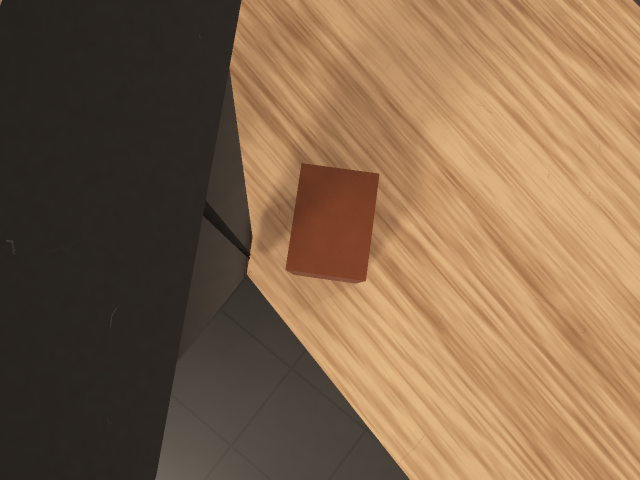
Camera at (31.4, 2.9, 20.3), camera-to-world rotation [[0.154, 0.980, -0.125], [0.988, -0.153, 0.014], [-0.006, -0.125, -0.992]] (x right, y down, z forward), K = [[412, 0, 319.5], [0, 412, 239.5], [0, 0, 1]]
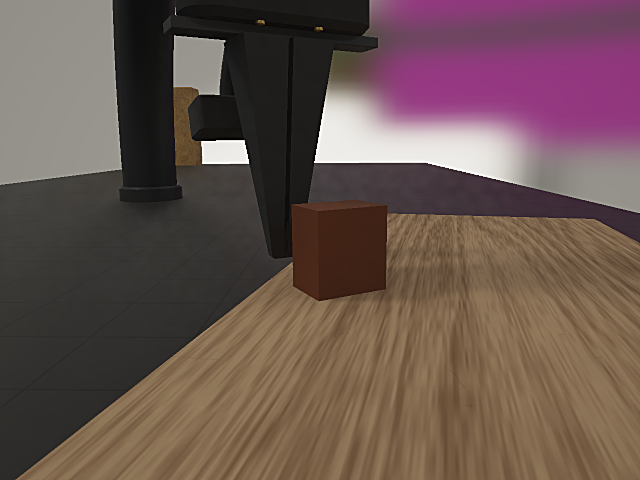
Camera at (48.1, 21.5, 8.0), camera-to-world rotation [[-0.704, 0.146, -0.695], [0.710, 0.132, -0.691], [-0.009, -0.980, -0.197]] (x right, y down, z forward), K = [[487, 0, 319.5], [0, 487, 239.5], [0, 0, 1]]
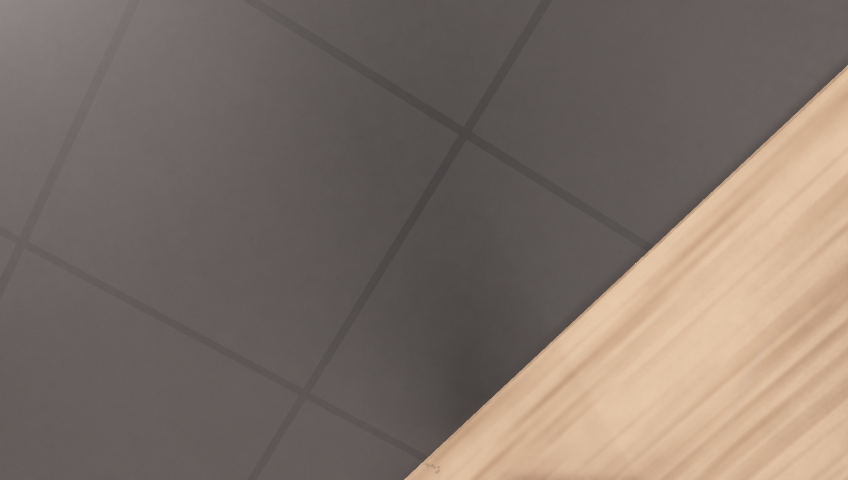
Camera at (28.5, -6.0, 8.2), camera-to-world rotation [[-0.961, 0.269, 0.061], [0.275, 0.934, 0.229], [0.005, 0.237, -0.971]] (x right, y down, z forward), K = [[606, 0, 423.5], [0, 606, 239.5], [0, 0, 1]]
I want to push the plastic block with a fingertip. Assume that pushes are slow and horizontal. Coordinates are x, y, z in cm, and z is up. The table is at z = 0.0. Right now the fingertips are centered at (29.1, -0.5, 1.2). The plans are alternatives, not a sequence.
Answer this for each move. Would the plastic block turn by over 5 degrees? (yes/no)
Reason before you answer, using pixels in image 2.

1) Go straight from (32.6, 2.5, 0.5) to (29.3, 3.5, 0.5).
Center of mass: (338, 247)
Path: (271, 289) to (329, 279)
The line of the push goes through the center of mass.
That leaves almost no lever to turn it.
Answer: no

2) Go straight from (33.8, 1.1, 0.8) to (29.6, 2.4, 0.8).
Center of mass: (338, 247)
Path: (238, 283) to (312, 272)
Looking along the push, its line passes 1.0 cm left of the center of mass.
Pushing on the left turns it clockwise.
Answer: yes

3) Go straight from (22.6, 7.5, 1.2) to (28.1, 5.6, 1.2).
Center of mass: (338, 247)
Path: (457, 257) to (373, 269)
Looking along the push, its line passes 1.6 cm left of the center of mass.
Pushing on the left turns it clockwise.
Answer: yes
